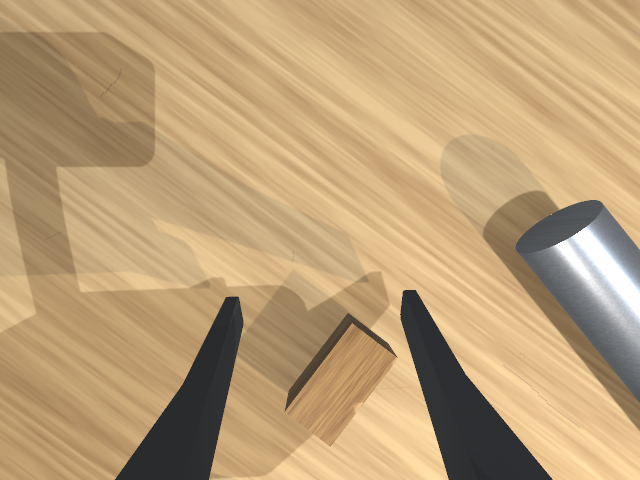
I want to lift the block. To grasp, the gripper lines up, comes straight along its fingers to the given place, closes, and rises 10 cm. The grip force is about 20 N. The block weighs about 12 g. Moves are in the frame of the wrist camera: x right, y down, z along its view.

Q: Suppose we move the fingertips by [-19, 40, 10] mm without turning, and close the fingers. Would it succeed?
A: No
